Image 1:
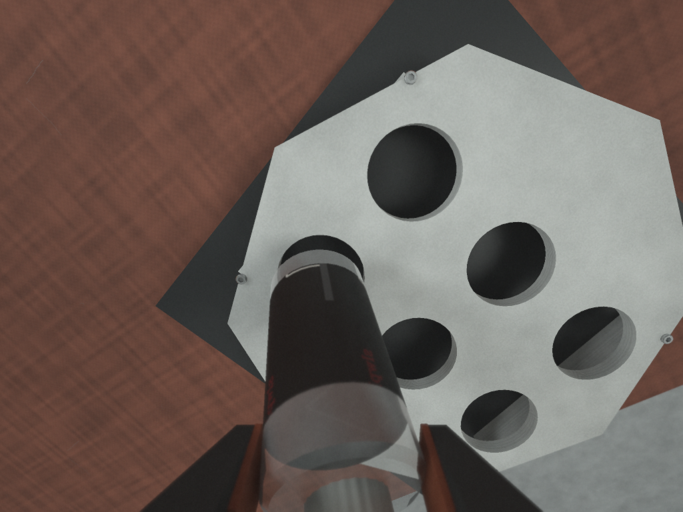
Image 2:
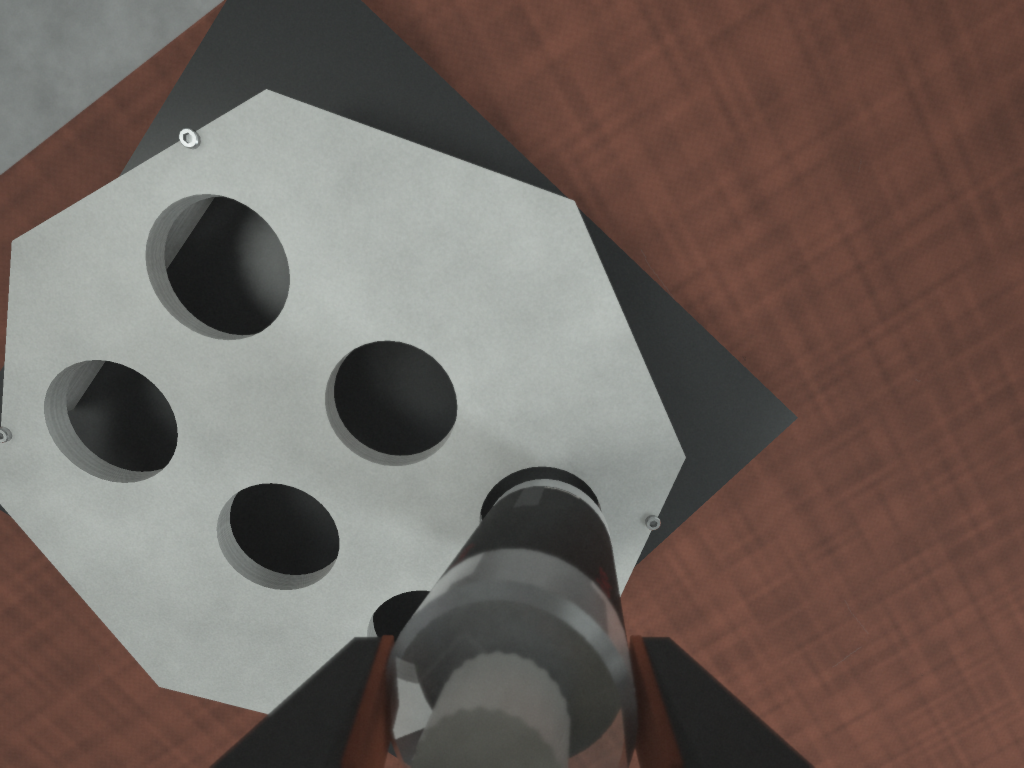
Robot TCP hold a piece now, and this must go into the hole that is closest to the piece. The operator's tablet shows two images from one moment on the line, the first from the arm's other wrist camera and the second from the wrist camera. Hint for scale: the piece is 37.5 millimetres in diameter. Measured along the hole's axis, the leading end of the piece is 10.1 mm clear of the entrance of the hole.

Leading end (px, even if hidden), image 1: x=316, y=286
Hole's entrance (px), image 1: x=320, y=277
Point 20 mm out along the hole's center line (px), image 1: x=317, y=295
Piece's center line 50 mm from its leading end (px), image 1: x=331, y=389
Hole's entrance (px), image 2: x=540, y=522
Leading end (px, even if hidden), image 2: x=546, y=540
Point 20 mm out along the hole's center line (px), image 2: x=544, y=562
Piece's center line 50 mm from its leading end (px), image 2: x=526, y=621
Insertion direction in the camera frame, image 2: [0.00, -0.28, 0.96]
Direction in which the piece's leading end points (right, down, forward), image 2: [0.15, -0.01, 0.99]
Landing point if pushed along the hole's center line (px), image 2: x=544, y=522
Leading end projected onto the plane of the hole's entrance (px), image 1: x=318, y=278
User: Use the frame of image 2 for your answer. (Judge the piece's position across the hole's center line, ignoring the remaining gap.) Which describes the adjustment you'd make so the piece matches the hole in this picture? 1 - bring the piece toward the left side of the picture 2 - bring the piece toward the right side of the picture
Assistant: 1
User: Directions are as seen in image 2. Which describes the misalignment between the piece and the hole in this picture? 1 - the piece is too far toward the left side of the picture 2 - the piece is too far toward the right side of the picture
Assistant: 2
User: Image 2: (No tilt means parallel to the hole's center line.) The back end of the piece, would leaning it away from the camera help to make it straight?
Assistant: Yes
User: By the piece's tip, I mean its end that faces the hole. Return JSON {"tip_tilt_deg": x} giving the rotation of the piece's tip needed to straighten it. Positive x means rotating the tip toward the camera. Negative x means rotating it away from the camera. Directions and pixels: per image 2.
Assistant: {"tip_tilt_deg": 16}
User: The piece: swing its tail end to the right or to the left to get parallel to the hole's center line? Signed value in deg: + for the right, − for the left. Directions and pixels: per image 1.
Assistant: -11
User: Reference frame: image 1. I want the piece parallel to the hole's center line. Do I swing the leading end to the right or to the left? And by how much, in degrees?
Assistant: Right, 11 degrees
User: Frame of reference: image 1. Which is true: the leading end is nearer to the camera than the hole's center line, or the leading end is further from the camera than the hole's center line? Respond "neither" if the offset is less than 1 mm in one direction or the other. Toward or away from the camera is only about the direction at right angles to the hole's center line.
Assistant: neither
